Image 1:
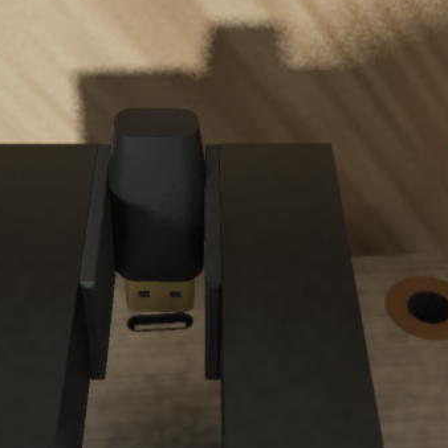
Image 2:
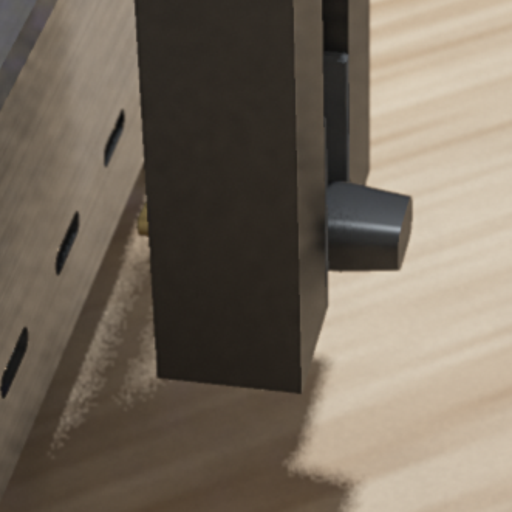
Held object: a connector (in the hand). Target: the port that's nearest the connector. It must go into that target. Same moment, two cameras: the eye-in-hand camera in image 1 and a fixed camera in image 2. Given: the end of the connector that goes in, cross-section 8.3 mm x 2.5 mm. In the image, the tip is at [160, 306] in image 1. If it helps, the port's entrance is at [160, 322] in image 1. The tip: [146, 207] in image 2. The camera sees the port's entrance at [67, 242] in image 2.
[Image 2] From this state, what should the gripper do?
Twist the connector 5° counterclockwise, as seen from its rear end. Move the connector 0.0044 m down in the image and 0.0038 m away from the camera. Then guide it straight in.
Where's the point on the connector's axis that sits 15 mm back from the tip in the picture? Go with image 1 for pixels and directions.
[158, 213]
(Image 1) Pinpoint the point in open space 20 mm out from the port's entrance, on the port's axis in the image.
[156, 207]
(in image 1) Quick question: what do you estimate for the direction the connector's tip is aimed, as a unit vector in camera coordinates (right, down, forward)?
[-0.02, 0.74, 0.67]
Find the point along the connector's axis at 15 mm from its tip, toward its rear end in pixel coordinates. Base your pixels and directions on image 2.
[287, 221]
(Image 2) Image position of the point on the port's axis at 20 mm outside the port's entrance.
[251, 261]
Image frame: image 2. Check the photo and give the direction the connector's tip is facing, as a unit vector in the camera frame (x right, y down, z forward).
[-0.98, -0.08, 0.16]
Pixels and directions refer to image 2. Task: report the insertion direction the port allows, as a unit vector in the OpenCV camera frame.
[-0.99, -0.08, 0.15]
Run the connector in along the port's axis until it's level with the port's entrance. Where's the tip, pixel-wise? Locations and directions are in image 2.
[62, 199]
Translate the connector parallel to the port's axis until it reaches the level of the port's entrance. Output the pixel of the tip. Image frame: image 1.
[162, 355]
